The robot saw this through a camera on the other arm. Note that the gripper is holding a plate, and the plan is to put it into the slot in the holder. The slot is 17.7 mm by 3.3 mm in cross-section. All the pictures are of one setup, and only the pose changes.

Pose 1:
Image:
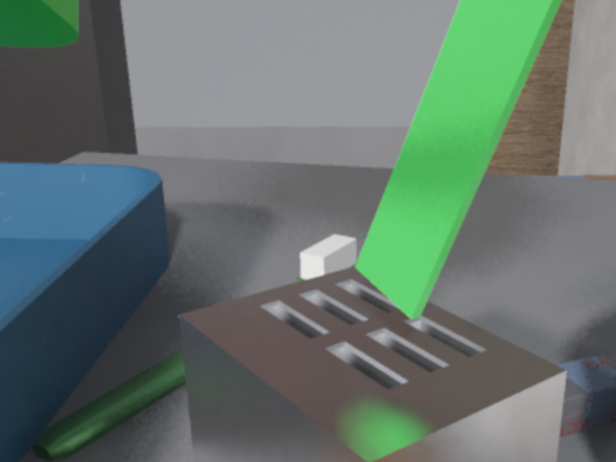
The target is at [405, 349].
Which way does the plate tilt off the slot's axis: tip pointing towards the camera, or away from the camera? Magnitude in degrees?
Away, 4°

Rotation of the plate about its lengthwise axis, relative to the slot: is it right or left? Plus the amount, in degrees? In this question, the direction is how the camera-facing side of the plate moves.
Right, 2°

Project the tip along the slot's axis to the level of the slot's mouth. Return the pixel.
[385, 355]

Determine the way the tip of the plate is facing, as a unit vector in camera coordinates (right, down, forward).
[-0.36, 0.84, 0.42]

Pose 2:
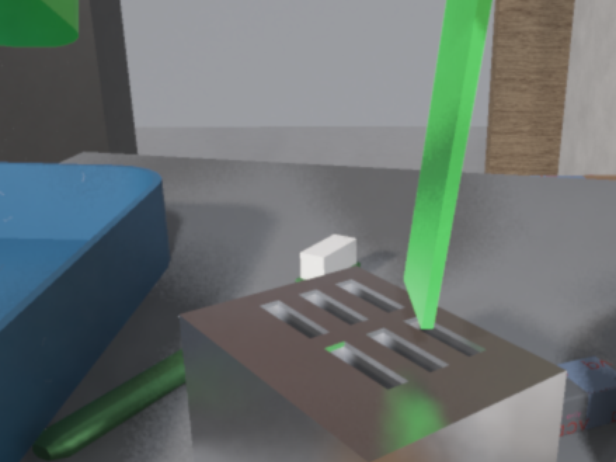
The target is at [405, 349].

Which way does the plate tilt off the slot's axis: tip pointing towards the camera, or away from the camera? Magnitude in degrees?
Away, 8°

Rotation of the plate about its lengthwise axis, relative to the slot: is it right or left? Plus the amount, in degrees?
Left, 28°

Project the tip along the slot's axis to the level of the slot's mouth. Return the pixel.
[416, 347]

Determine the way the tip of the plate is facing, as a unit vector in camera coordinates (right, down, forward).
[-0.13, 0.85, 0.51]

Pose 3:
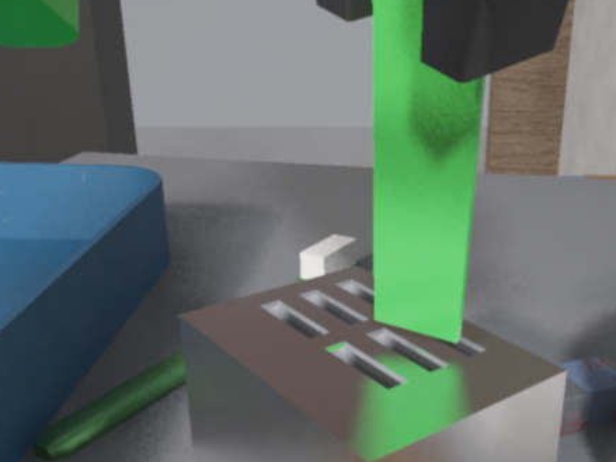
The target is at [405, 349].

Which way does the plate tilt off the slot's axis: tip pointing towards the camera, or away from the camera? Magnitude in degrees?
Away, 18°

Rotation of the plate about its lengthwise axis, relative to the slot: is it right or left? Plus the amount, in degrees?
Right, 30°

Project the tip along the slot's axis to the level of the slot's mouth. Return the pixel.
[416, 345]

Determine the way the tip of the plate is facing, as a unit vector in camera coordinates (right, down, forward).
[-0.02, 0.75, 0.66]

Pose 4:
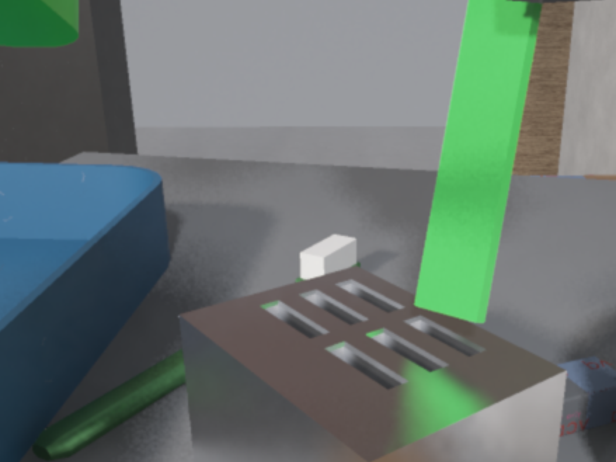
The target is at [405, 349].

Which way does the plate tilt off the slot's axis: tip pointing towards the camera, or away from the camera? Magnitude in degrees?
Towards, 20°

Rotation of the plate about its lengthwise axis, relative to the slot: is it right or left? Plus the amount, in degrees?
0°

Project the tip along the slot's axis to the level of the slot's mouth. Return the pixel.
[446, 346]

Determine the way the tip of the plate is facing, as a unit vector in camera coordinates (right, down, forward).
[-0.17, 0.98, 0.06]

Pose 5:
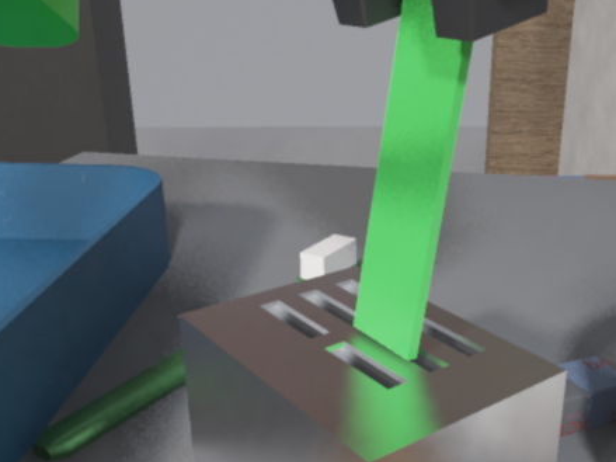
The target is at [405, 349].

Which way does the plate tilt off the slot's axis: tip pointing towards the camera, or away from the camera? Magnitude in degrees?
Towards, 4°

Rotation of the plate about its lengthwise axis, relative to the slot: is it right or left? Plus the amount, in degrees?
0°

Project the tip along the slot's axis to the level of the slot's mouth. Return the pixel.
[383, 344]

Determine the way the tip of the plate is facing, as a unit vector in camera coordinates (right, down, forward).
[-0.16, 0.94, 0.31]
